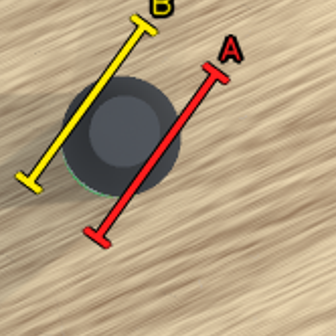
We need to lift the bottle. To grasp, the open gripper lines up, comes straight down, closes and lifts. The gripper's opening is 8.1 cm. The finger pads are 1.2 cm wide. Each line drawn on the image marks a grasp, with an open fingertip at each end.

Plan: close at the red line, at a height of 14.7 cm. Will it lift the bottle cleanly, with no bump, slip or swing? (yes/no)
no
